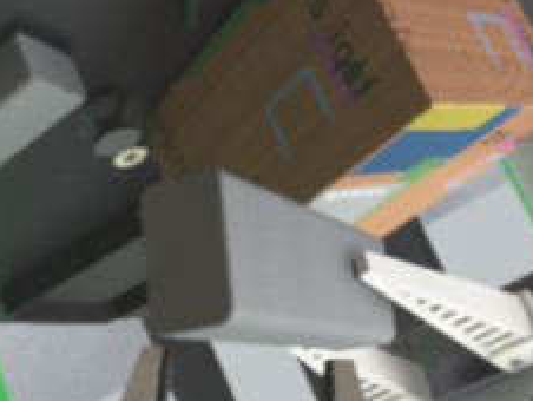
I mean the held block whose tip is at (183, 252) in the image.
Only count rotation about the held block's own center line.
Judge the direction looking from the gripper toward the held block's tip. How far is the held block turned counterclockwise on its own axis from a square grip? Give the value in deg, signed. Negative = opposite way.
17

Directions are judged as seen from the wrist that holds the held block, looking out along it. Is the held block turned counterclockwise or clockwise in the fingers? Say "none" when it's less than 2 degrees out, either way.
counterclockwise

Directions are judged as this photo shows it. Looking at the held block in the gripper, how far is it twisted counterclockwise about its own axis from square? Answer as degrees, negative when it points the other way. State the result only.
-17

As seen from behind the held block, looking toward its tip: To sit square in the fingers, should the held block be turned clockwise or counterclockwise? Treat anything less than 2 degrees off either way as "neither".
clockwise
